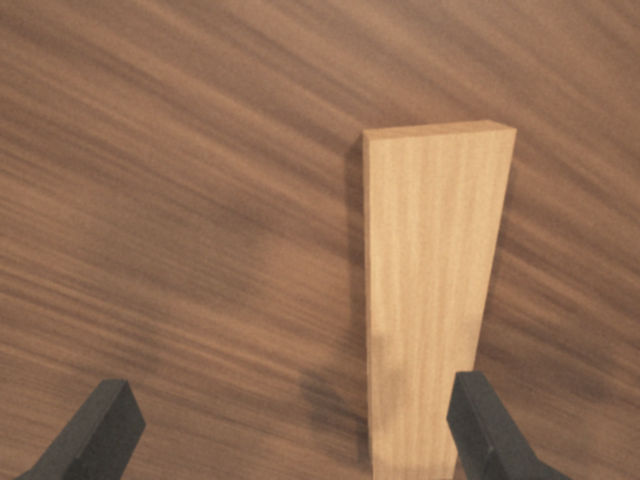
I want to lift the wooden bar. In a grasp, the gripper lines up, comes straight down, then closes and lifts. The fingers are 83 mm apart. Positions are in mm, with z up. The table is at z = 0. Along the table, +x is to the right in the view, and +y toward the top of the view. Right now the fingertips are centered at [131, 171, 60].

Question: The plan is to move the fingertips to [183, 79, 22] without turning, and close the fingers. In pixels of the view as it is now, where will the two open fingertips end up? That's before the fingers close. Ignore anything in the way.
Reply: [328, 458] and [497, 455]

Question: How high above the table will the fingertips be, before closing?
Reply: 22 mm

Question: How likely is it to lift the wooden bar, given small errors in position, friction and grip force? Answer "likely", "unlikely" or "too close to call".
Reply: unlikely
